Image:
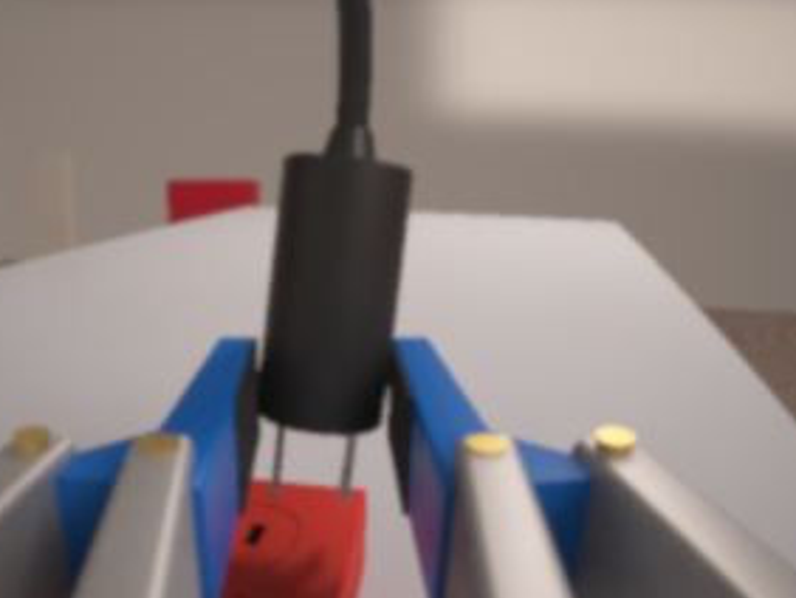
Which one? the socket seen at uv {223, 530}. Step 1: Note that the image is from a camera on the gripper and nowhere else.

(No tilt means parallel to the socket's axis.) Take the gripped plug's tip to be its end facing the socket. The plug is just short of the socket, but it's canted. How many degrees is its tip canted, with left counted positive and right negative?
+7°

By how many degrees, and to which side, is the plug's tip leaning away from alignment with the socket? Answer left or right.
7 degrees, left

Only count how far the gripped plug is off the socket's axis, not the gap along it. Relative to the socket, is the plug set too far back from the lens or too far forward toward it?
Too far forward toward the lens, 2.4 mm.

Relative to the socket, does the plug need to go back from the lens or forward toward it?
Back from the lens, 2.4 mm.

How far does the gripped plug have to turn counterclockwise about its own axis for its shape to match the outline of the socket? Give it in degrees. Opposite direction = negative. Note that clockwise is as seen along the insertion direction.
-10

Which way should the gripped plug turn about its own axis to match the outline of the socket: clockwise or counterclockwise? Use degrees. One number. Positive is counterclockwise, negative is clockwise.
-10

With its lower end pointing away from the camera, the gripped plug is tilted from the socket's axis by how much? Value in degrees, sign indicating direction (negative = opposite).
-7

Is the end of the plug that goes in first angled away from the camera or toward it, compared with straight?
toward
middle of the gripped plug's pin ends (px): (309, 494)
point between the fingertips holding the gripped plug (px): (323, 388)
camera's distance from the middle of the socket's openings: 13.5 cm
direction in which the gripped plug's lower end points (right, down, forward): [-0.12, 0.99, 0.05]
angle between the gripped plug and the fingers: 98 degrees
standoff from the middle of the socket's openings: 9.0 mm
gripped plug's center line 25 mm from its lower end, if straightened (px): (308, 368)
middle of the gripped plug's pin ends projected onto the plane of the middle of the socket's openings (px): (309, 534)
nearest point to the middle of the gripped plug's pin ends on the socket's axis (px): (220, 490)
